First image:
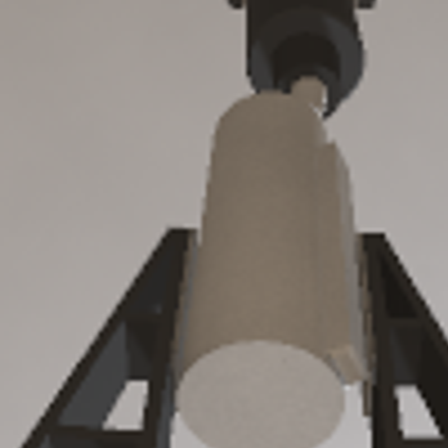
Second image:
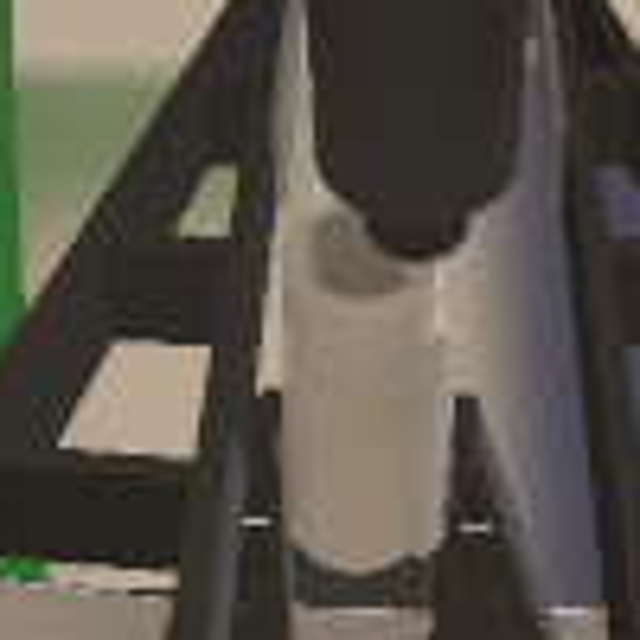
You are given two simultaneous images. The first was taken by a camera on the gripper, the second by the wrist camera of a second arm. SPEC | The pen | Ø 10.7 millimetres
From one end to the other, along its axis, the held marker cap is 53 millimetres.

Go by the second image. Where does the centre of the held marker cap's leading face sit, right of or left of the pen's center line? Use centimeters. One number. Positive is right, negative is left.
-0.54
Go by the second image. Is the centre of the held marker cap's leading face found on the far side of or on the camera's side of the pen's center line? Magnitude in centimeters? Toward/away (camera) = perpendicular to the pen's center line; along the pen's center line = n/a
0.32 cm to the far side
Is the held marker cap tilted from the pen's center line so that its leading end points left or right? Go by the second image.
Right
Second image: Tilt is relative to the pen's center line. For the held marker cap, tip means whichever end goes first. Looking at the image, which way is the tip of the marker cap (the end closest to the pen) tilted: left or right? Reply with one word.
right
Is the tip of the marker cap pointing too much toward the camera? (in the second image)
No
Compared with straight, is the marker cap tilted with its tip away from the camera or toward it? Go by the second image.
It's tilted with its tip away from the camera.
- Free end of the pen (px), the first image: (311, 116)
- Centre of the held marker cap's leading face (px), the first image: (270, 142)
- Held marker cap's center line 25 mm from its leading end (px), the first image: (266, 242)
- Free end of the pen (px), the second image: (418, 265)
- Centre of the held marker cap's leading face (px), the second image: (361, 252)
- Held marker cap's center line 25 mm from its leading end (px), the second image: (358, 394)
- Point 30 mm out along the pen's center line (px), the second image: (418, 426)
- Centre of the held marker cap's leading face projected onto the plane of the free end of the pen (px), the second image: (360, 241)
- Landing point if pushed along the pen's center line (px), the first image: (270, 135)
